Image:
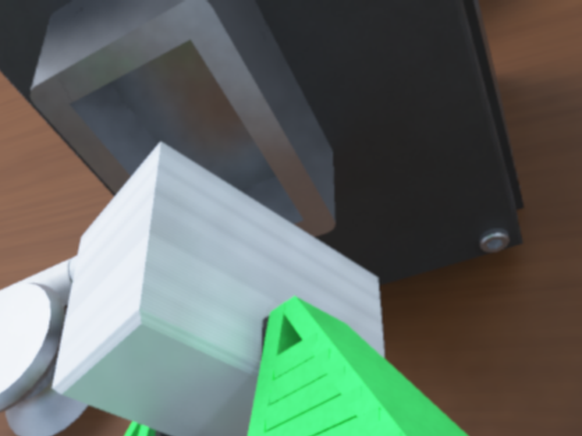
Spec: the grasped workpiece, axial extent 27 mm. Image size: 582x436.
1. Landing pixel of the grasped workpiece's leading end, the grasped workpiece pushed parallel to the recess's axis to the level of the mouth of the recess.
[239, 134]
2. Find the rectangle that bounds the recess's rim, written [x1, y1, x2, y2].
[69, 39, 303, 257]
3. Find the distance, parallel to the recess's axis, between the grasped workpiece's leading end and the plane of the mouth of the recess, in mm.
25 mm
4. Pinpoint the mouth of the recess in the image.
[196, 166]
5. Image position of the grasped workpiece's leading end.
[232, 252]
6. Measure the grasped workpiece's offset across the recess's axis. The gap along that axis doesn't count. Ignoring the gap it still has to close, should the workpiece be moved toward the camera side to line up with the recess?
No
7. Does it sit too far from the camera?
No.
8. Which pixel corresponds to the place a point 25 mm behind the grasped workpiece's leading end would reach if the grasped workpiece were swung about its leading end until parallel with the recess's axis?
[225, 402]
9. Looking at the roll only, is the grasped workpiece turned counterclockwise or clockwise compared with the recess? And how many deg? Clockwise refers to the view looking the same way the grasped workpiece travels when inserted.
counterclockwise, 23.3°
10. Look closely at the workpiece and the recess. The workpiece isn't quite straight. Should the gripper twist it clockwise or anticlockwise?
clockwise
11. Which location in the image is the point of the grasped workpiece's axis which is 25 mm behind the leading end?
[225, 400]
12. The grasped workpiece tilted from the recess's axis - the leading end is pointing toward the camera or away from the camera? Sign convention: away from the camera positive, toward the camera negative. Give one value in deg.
1.3
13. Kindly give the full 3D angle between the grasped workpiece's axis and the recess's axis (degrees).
1.3°
